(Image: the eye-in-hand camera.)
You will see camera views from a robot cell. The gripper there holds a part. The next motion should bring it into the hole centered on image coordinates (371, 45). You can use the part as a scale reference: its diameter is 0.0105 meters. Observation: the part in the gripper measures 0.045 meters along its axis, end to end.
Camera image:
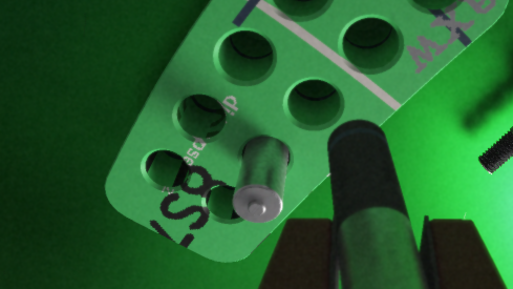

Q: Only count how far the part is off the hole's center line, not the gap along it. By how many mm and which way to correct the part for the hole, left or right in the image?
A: 5.1 mm right

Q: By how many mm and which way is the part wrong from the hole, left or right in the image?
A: 5.1 mm left

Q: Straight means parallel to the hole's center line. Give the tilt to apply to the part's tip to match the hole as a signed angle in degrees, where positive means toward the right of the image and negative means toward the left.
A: +3.3°

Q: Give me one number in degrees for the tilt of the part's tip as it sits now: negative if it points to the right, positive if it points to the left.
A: +3.3°

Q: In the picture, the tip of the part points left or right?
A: left

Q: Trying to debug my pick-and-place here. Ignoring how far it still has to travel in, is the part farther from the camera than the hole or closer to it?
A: Farther
